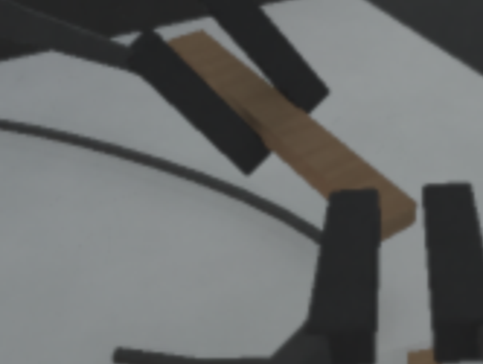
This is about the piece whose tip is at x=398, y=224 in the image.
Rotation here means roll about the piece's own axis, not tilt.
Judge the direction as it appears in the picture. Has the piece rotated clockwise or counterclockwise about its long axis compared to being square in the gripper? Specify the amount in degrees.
clockwise, 31°
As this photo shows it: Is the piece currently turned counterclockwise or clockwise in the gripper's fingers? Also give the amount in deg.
clockwise, 31°
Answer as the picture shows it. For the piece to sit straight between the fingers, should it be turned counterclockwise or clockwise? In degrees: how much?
counterclockwise, 31°
